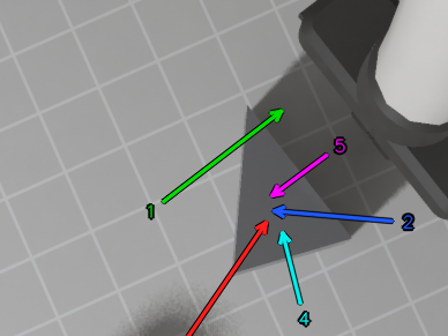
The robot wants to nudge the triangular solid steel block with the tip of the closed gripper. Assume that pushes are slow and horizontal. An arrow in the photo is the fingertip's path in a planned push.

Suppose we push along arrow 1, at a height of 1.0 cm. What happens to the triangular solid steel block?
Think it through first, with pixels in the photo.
The push goes from [163, 201] to [281, 111].
In the photo, it goes mostly right.
The center of mass is at [275, 209].
The push's line passes above the center of mass.
Pushing right, above the center of mass, turns it clockwise.
Answer: It slides, and turns clockwise by about 35° (seen from above).
